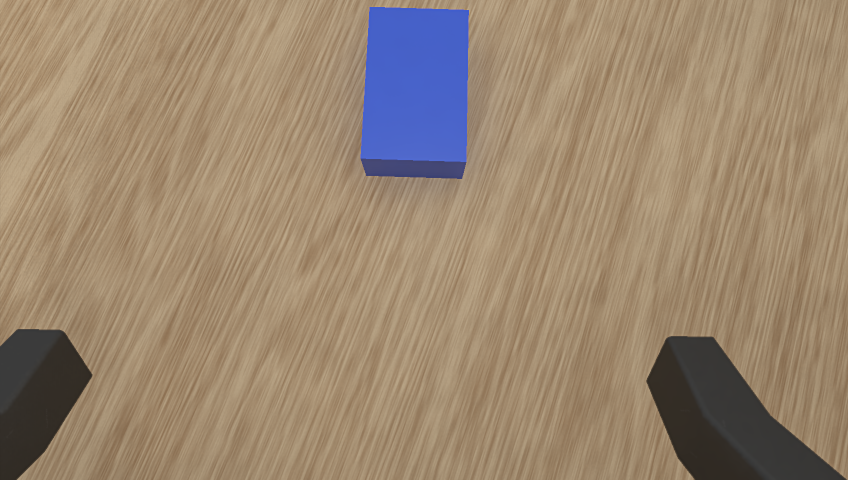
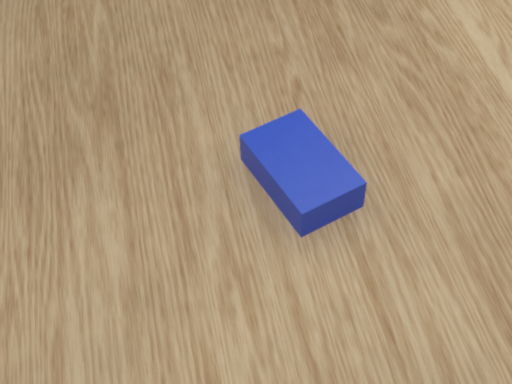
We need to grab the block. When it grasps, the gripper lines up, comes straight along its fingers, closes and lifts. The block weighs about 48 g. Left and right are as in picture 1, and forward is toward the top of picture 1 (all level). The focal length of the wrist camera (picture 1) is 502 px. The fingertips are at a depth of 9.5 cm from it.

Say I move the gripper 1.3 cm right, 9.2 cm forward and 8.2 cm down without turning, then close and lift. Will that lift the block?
Yes.

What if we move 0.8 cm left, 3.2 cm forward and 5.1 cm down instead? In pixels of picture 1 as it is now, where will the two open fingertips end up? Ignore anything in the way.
(179, 242) and (541, 246)

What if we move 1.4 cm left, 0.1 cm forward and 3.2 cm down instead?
(109, 348) and (541, 353)
